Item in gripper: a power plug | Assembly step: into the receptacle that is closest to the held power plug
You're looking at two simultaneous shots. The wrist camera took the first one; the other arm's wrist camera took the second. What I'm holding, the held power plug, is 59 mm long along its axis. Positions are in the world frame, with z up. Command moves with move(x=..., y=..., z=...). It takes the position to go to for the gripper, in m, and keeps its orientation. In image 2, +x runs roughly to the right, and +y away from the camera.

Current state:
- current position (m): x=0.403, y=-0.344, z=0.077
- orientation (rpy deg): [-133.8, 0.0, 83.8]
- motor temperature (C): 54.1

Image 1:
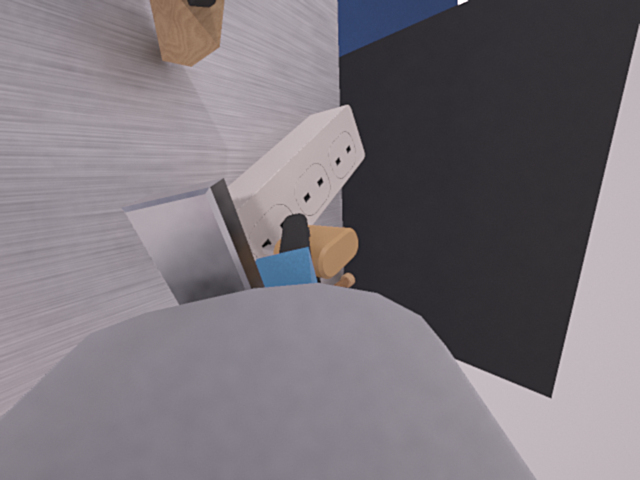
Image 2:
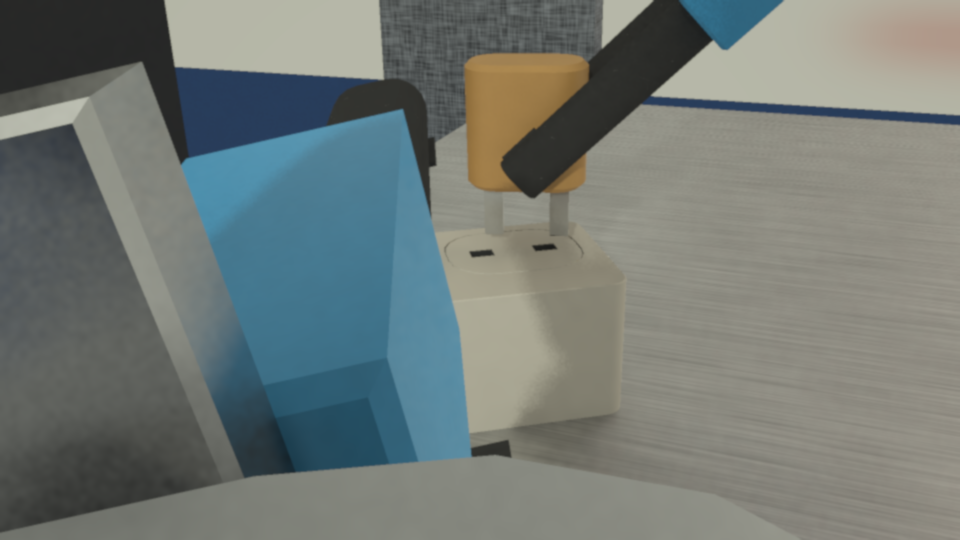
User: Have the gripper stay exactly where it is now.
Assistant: move(x=0.403, y=-0.344, z=0.077)
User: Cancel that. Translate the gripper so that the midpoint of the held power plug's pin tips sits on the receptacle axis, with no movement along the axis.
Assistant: move(x=0.398, y=-0.347, z=0.077)
